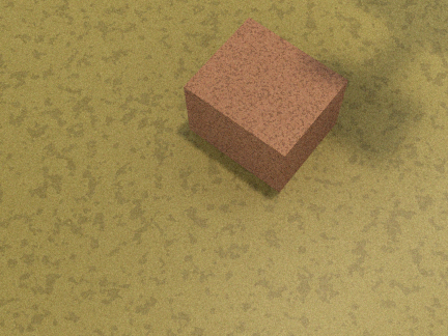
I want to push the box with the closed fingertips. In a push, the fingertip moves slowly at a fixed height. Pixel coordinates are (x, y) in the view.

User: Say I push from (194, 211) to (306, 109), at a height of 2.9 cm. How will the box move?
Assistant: It slides, and turns counterclockwise by about 50° (seen from above).
